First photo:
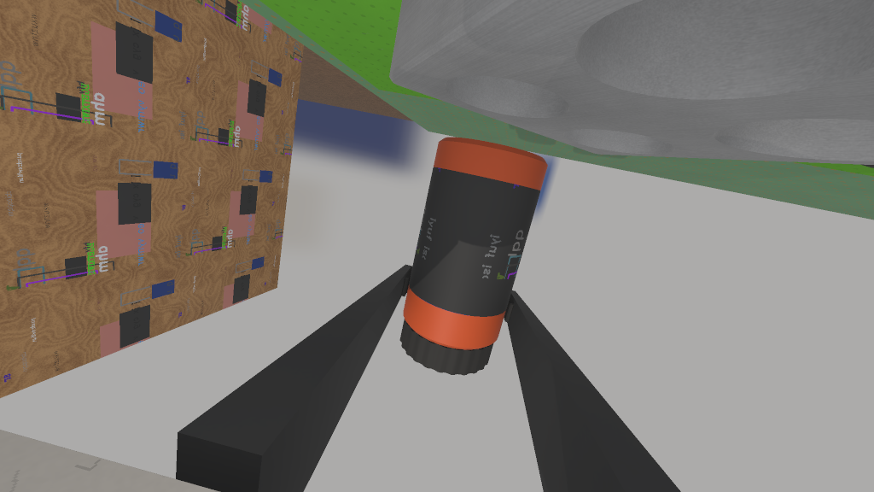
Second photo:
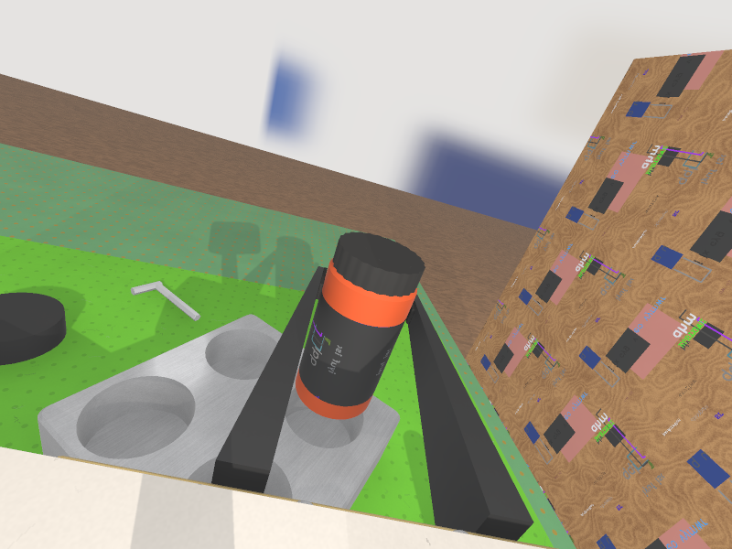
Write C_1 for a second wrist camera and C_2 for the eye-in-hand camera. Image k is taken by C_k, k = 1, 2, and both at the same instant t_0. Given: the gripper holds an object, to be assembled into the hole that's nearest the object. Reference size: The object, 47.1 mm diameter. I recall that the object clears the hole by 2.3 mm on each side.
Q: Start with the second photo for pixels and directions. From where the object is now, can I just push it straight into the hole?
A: Yes. It's lined up and straight, so guide it straight in.
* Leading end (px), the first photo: (493, 149)
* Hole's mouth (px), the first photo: (504, 99)
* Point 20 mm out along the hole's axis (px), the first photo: (492, 149)
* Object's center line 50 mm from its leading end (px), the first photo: (465, 259)
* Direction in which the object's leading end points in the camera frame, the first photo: [0.21, -0.95, -0.22]
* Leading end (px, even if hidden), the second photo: (333, 389)
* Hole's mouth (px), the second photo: (325, 411)
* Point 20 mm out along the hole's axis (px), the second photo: (333, 388)
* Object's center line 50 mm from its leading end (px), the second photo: (356, 324)
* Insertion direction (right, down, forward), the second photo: [-0.30, 0.86, 0.42]
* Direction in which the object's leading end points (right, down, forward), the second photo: [-0.30, 0.86, 0.42]
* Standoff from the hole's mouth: 20 mm
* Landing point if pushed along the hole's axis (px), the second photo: (324, 411)
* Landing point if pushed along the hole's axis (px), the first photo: (505, 99)
